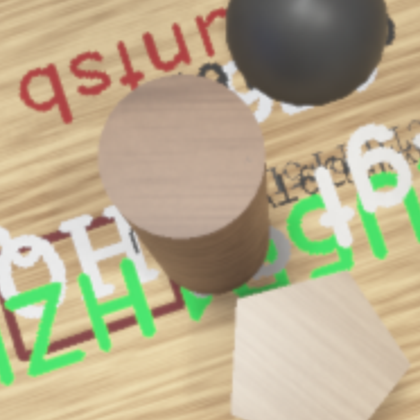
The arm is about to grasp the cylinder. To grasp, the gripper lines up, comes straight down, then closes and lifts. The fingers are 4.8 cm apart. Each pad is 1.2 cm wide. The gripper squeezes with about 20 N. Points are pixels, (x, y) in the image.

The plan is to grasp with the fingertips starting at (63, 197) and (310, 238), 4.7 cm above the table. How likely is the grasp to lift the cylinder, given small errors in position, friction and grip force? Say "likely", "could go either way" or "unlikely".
likely
